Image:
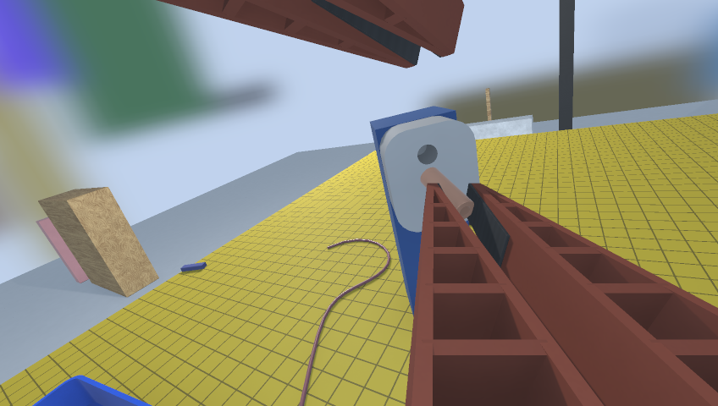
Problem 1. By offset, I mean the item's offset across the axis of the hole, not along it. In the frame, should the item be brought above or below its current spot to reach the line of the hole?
Above

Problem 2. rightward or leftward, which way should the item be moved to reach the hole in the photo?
rightward

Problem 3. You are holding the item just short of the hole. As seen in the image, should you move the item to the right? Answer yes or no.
Yes

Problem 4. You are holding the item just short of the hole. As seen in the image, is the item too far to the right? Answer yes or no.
No

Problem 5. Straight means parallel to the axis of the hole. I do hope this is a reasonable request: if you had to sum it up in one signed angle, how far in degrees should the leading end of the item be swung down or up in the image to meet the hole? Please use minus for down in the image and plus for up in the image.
-16°

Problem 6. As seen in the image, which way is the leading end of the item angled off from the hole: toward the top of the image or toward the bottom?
top

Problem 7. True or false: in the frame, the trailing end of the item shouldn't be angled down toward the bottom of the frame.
True

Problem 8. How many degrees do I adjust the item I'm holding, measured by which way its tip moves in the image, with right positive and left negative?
18°
